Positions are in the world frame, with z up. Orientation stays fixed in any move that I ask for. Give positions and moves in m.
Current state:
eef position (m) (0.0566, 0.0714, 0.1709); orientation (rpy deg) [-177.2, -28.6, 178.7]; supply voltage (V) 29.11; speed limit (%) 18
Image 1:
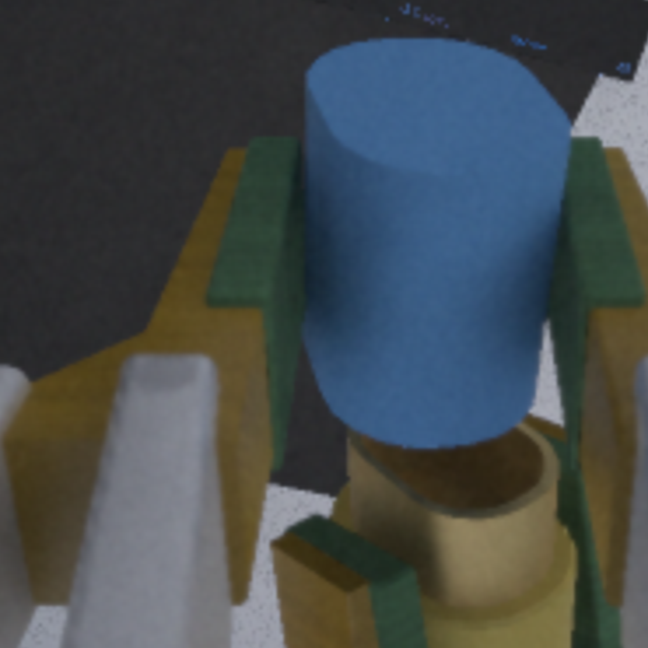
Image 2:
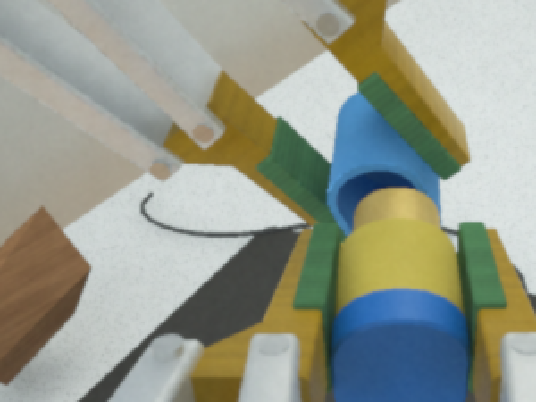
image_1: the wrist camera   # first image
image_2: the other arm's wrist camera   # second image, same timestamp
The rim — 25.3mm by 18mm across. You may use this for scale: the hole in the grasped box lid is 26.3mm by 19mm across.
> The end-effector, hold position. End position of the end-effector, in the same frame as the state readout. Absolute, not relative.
(0.0566, 0.0714, 0.1709)
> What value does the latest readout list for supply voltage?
29.11 V
